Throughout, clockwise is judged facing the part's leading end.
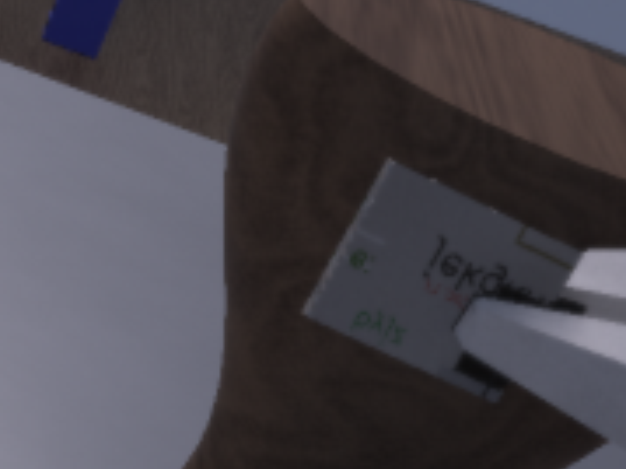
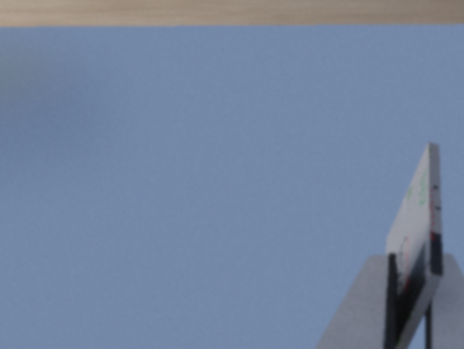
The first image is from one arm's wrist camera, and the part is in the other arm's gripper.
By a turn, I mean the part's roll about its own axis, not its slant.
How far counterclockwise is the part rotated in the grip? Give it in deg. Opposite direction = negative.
21.9
